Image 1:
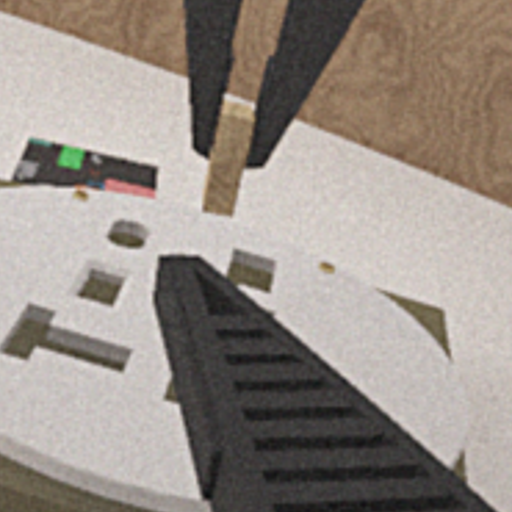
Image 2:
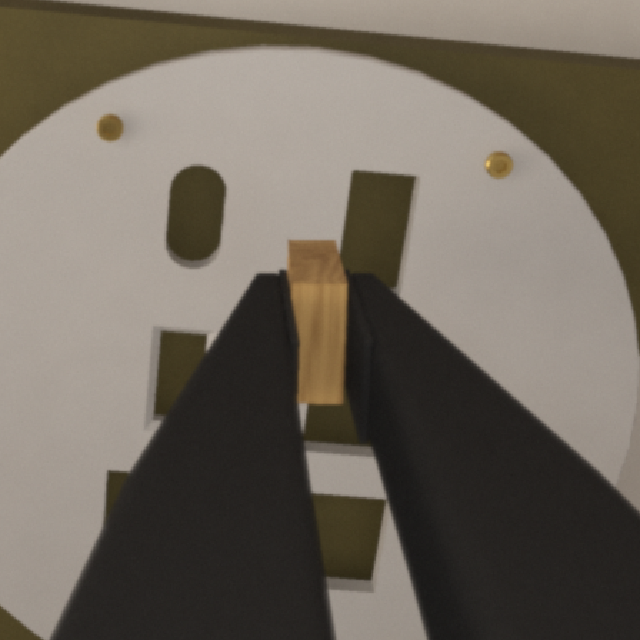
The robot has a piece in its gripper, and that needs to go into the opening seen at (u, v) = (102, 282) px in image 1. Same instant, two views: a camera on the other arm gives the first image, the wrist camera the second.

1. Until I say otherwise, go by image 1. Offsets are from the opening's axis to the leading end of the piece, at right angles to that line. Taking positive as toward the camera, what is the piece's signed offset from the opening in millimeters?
-29.1 mm
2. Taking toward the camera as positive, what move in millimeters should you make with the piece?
29.1 mm
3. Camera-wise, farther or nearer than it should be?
Farther
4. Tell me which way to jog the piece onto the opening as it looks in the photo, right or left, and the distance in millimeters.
Left, 24.2 millimeters
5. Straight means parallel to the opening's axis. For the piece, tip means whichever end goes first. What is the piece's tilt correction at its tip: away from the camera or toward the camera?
The tip needs 5° away from the camera.
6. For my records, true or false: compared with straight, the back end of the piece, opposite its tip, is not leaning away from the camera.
False
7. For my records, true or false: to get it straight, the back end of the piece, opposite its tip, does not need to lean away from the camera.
True
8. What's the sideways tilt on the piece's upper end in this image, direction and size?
Left, 3°
